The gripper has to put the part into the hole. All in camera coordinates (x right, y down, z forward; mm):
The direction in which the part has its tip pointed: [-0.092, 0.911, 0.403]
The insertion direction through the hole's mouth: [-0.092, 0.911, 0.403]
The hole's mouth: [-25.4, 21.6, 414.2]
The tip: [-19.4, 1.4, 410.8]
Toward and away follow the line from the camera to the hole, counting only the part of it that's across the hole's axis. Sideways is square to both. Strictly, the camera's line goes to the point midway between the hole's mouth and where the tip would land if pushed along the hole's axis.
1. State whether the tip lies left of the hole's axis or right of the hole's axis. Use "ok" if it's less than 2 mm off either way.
right

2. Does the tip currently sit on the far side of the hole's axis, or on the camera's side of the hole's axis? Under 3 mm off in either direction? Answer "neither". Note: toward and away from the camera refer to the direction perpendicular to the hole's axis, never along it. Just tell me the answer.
far side

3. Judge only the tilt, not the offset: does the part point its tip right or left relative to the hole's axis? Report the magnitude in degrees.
0.0°
